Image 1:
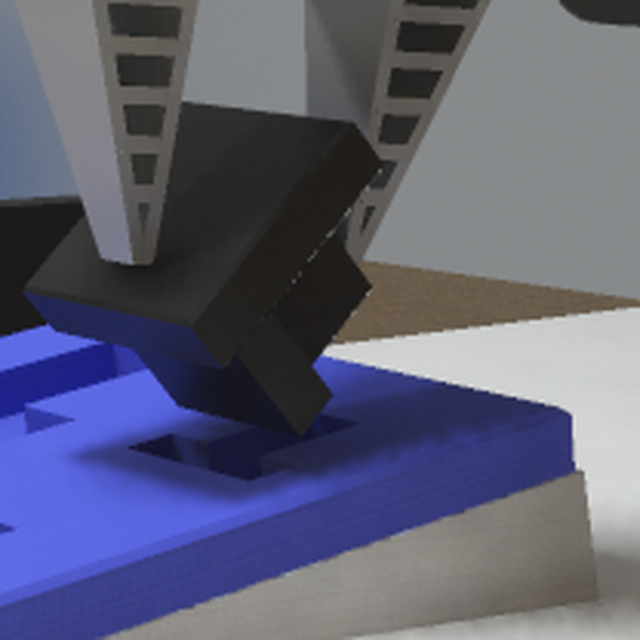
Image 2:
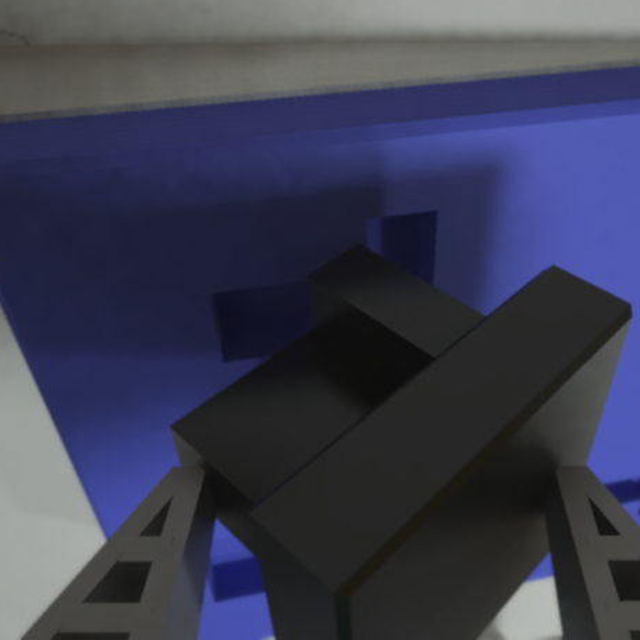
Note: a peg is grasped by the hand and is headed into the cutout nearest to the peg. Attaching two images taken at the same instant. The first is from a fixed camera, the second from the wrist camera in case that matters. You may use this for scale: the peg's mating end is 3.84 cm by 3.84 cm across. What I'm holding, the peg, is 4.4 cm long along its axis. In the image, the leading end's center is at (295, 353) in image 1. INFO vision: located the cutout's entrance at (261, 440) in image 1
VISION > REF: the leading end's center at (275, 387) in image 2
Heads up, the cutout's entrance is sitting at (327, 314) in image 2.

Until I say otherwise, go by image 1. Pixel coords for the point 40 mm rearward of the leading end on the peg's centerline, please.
(192, 218)
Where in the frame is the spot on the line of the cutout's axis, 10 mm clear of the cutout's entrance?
(257, 392)
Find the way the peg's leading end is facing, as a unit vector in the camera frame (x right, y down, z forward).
[0.53, 0.67, 0.52]
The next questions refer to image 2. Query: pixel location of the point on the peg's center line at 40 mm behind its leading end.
(469, 538)
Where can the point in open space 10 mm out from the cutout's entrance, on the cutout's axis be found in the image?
(336, 352)
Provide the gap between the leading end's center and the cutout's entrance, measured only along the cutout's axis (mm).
15.4 mm
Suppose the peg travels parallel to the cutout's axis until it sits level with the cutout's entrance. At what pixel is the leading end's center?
(265, 324)
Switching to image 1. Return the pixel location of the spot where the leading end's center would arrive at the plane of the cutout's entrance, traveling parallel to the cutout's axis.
(301, 426)
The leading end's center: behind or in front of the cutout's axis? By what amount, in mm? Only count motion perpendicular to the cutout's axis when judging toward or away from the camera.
Behind, 7.3 mm
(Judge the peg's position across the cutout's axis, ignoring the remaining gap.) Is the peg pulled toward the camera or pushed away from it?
pushed
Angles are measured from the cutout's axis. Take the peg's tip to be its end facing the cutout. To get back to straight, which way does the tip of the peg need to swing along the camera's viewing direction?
Toward the camera
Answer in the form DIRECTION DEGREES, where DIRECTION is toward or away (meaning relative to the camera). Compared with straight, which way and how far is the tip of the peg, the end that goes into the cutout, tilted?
away 23.4
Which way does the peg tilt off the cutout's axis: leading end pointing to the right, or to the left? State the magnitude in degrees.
Right, 26.4 degrees
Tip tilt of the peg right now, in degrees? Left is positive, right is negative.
-26.4°
